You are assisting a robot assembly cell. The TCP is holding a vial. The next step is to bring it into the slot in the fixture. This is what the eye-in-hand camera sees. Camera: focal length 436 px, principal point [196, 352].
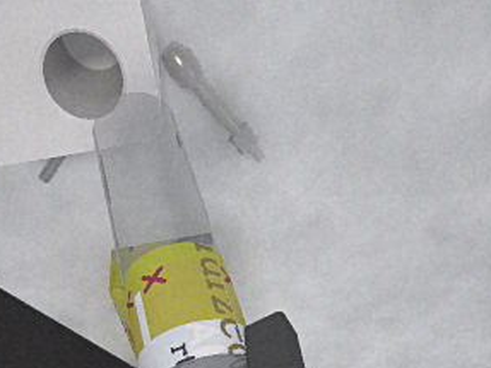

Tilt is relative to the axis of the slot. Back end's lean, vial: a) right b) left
a
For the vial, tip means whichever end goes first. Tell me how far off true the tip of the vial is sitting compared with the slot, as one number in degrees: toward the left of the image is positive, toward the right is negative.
12°
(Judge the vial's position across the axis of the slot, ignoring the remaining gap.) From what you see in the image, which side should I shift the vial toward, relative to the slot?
The left
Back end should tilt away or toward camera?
toward
